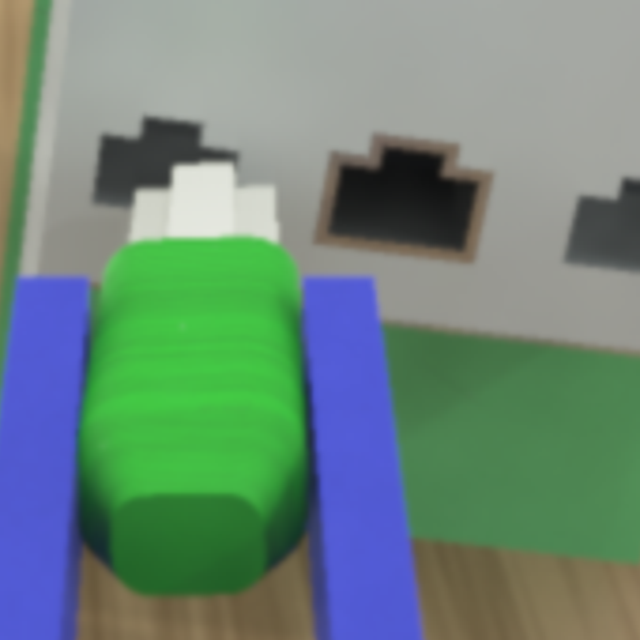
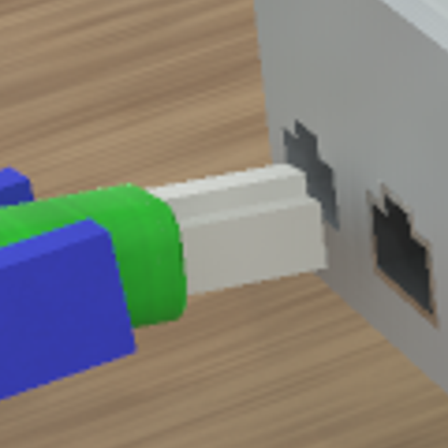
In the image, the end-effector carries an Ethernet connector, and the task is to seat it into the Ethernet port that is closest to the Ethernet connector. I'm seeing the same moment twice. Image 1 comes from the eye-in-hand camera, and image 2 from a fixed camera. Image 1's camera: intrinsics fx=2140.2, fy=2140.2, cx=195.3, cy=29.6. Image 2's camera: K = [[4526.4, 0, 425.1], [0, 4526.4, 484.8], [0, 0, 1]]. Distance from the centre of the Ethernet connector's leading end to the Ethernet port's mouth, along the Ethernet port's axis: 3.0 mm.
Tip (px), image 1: (207, 223)
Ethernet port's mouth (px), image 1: (165, 177)
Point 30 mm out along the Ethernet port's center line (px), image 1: (155, 373)
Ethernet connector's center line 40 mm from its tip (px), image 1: (192, 471)
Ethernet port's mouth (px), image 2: (310, 179)
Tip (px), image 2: (302, 222)
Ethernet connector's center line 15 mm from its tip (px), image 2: (158, 250)
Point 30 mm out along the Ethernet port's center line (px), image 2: (27, 261)
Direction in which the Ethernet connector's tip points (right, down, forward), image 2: [0.91, -0.20, 0.36]
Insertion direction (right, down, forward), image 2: [0.90, -0.28, 0.34]
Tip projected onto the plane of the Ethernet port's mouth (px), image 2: (330, 214)
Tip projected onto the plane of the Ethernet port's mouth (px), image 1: (207, 206)
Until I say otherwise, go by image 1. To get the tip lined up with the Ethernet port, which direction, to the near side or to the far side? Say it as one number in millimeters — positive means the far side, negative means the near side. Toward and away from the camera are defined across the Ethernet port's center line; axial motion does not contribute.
-2.7
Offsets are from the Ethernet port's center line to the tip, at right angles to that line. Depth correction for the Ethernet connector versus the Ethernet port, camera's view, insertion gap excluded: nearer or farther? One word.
nearer
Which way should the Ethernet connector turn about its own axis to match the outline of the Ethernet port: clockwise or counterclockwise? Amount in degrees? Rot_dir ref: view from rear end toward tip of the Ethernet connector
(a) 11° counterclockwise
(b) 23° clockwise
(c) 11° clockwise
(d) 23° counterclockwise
c
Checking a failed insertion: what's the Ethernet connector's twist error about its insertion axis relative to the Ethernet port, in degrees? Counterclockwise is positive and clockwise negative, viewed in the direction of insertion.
11°
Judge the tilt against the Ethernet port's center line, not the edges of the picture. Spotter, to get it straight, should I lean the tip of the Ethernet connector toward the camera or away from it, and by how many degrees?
Toward the camera, 5°
